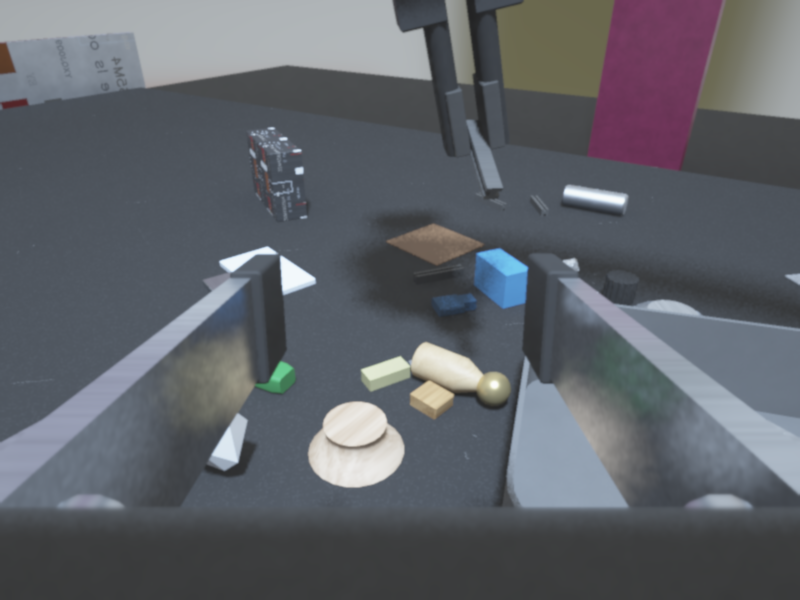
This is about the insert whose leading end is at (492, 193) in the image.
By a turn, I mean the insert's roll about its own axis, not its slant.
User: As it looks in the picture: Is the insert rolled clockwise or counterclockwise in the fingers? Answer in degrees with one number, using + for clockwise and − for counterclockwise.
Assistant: 17.4
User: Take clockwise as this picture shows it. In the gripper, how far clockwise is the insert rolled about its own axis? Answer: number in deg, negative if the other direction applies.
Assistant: 17.4
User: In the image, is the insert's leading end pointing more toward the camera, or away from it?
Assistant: toward
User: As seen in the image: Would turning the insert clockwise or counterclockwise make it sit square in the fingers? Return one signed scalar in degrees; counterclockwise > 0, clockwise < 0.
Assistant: 17.4
